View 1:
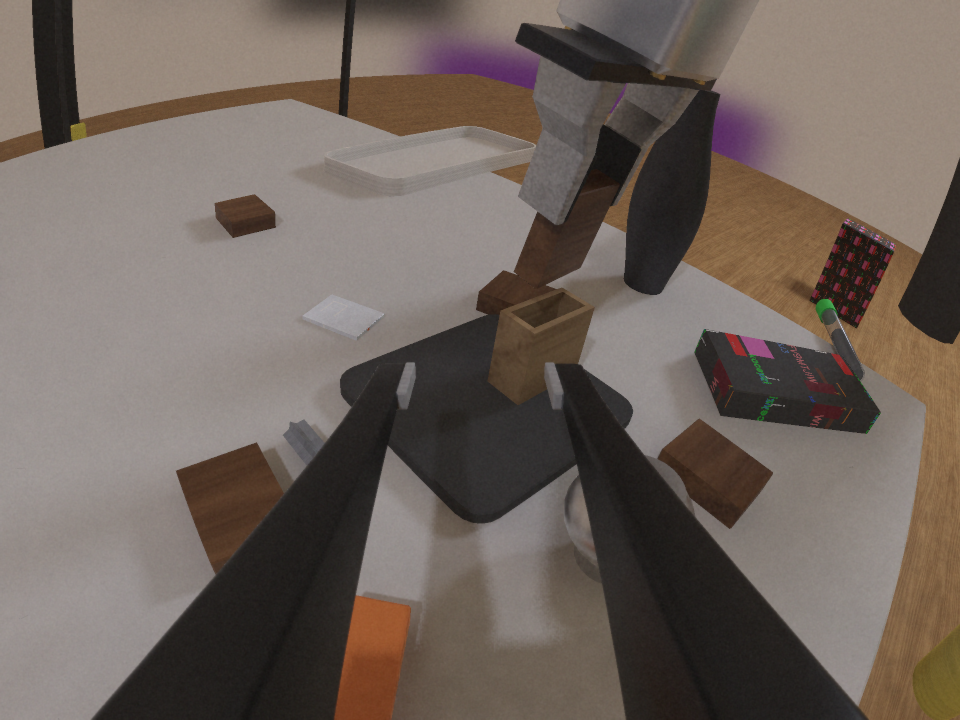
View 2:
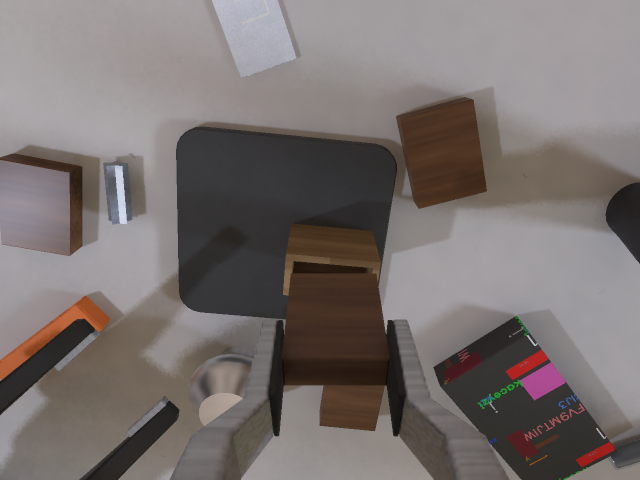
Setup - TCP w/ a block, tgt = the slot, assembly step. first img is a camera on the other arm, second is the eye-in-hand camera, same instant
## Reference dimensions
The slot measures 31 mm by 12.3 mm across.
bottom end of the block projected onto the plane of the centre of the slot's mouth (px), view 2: [332, 268]
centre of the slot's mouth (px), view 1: [549, 308]
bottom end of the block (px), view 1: [548, 270]
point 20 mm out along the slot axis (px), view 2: [332, 304]
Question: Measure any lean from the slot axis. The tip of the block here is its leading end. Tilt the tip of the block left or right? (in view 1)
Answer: Right
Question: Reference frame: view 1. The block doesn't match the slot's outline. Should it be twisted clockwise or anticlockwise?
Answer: clockwise
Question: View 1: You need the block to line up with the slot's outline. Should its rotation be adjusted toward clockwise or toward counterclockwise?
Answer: It should be adjusted toward clockwise.
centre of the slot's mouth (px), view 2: [331, 278]
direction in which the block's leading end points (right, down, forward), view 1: [-0.27, 0.68, 0.68]
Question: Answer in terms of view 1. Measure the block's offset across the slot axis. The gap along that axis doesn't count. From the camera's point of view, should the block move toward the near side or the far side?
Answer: Toward the near side.
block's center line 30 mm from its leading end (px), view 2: [334, 348]
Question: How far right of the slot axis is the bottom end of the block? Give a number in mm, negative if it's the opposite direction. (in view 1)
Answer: -4
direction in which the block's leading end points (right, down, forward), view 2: [0.00, -0.54, 0.84]
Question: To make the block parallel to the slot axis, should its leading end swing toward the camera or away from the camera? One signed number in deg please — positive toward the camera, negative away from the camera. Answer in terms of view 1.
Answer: 6
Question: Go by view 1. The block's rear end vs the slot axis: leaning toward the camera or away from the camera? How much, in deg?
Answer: toward, 6°
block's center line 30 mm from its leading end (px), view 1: [577, 203]
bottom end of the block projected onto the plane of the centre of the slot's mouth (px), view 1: [540, 303]
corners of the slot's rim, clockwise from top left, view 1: [510, 312], [562, 291], [585, 305], [534, 327]
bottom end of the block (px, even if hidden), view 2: [333, 285]
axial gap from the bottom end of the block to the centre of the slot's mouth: 15 mm
